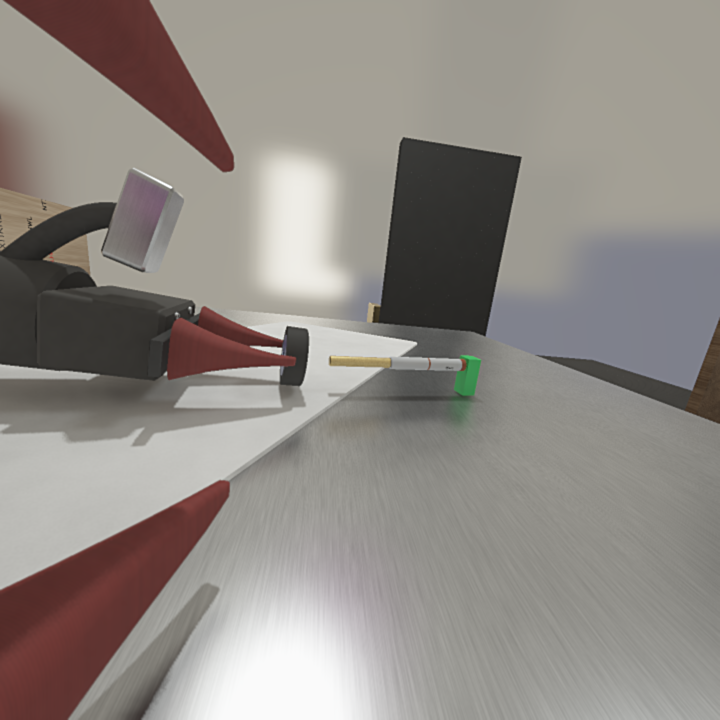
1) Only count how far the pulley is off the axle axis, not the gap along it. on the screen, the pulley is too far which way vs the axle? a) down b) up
b
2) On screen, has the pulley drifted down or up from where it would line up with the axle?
Up
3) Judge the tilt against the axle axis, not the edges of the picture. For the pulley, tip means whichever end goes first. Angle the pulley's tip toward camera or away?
toward
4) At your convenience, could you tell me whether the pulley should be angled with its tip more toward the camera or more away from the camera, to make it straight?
Toward
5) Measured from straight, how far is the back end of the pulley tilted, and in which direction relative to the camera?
2°, toward the camera
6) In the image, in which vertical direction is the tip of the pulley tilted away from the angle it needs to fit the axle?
Down
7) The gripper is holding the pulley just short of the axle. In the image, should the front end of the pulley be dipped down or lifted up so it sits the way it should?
up
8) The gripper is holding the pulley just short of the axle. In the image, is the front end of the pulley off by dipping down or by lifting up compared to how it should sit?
down
